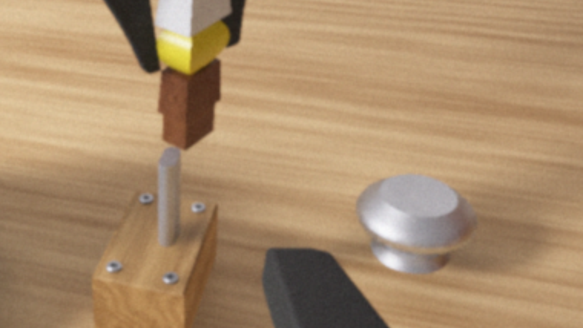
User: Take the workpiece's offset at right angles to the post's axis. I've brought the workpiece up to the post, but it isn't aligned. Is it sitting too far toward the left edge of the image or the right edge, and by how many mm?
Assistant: The right edge, 6 mm
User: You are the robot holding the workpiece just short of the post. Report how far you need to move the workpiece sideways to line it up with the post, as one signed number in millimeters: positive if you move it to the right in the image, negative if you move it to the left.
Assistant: -6 mm
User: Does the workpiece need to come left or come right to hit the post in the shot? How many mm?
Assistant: Left, 6 mm
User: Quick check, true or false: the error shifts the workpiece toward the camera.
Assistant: False
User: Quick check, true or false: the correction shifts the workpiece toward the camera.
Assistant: True
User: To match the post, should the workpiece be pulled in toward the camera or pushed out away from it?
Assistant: Pulled in
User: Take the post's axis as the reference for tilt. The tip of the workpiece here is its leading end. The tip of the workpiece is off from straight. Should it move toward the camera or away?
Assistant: toward
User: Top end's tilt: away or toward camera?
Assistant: toward
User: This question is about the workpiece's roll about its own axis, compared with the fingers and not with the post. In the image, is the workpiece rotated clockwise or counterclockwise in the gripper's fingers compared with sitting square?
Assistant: counterclockwise
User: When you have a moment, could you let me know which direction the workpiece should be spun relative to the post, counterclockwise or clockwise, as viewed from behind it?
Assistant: Counterclockwise
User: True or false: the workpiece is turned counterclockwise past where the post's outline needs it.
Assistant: False
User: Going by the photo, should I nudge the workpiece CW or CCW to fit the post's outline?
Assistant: Nudge it 23.1° CCW.
